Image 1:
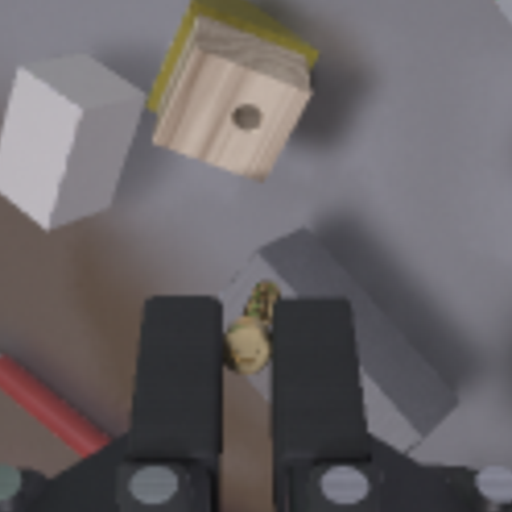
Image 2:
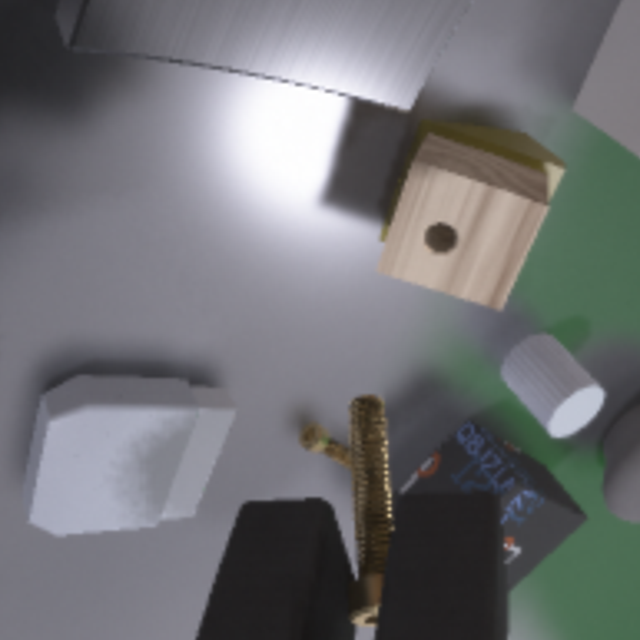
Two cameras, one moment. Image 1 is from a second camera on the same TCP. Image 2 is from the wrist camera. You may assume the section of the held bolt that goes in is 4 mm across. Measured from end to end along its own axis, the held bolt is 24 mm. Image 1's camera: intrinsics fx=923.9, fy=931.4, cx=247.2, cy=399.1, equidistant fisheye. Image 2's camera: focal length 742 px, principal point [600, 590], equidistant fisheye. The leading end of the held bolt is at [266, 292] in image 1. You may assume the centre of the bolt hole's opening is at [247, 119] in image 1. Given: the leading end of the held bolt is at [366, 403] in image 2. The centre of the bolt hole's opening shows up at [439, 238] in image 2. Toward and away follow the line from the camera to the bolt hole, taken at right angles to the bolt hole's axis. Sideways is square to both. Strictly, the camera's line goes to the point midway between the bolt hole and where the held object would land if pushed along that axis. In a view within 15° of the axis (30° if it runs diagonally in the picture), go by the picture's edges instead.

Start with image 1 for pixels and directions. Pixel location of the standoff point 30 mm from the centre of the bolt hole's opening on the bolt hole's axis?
[249, 210]
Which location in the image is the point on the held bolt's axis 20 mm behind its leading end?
[249, 339]
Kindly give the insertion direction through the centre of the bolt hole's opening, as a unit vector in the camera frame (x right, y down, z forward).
[-0.01, -0.71, 0.70]
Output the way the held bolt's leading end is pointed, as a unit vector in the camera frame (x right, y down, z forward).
[0.13, -0.39, 0.91]
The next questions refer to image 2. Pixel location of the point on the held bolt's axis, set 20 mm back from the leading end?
[377, 578]
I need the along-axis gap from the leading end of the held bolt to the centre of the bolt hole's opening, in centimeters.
4.79 cm
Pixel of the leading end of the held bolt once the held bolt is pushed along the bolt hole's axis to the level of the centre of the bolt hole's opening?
[424, 229]
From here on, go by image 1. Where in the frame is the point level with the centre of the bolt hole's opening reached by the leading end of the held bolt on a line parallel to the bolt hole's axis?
[261, 128]
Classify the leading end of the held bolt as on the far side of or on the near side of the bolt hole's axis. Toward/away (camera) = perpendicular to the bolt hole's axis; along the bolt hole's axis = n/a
Far side
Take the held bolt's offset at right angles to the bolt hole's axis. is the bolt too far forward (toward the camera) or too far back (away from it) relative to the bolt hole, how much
too far back, 2.0 mm
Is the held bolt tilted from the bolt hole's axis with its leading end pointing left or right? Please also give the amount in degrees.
Right, 7 degrees
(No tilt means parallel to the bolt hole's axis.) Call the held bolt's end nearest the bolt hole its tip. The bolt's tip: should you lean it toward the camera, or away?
toward
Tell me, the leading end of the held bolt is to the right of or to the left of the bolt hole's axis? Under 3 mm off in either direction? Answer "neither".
neither
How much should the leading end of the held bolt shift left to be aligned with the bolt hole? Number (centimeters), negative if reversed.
0.24
